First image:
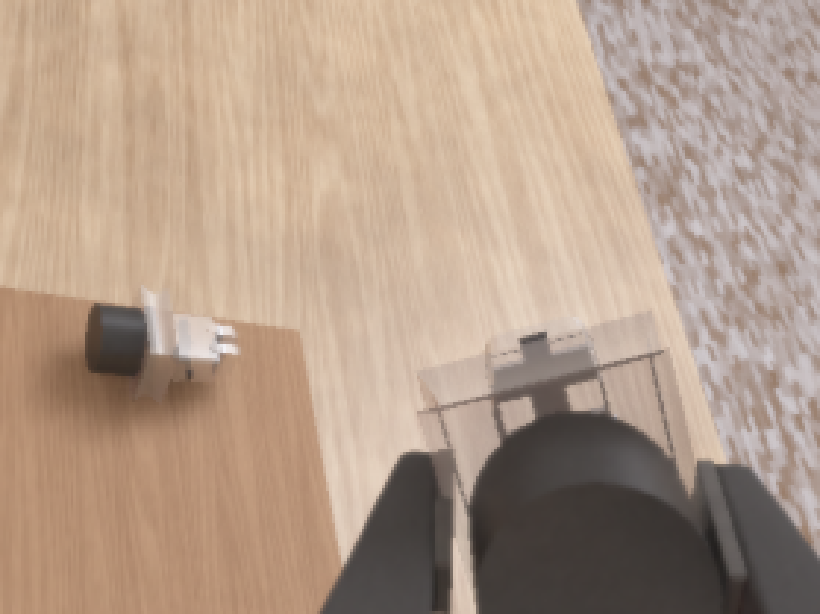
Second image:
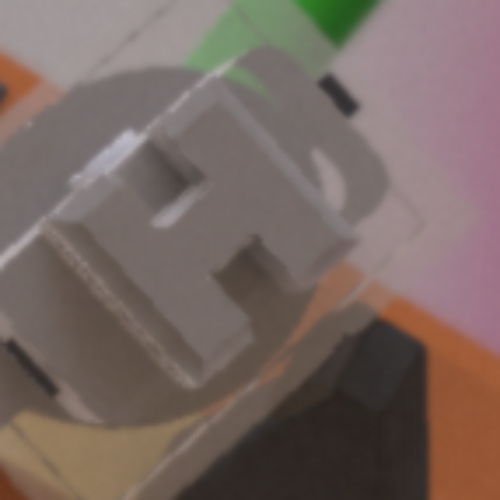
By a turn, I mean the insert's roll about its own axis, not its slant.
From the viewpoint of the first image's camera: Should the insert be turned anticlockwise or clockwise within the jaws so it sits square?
Clockwise
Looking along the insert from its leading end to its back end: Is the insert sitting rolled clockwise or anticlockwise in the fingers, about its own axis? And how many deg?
Clockwise, 17 deg
